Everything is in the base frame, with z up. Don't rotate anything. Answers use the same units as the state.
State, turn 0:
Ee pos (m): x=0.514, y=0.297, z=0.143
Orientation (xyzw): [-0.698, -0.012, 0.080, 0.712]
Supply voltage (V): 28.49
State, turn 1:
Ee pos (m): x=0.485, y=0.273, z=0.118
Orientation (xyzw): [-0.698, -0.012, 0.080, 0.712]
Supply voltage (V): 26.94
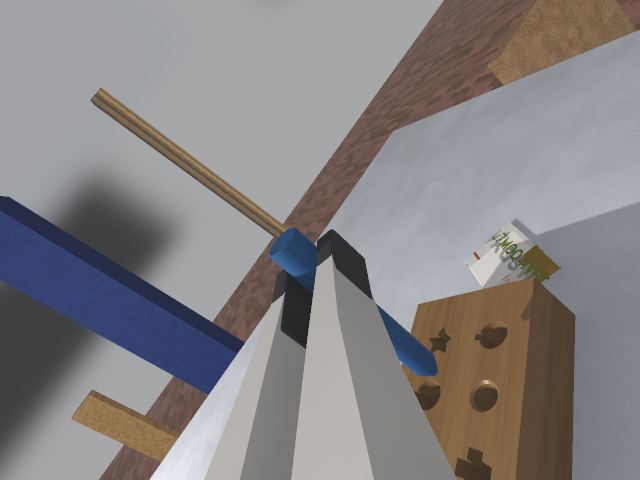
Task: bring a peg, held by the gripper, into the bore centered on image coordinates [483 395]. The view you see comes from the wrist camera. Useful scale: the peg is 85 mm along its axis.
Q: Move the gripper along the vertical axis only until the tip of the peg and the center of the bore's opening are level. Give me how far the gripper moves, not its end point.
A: x=0.000, y=0.000, z=-0.019
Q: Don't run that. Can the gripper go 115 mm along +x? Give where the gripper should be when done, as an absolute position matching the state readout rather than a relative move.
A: x=0.600, y=0.273, z=0.118
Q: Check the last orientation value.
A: [-0.698, -0.012, 0.080, 0.712]
